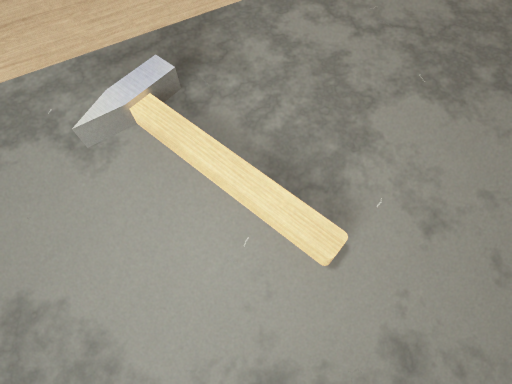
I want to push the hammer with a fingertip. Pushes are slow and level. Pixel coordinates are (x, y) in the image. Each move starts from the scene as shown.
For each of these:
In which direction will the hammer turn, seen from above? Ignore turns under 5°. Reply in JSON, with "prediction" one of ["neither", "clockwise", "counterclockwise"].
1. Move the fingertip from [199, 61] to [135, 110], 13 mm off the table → {"prediction": "neither"}
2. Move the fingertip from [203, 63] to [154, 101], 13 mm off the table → {"prediction": "neither"}
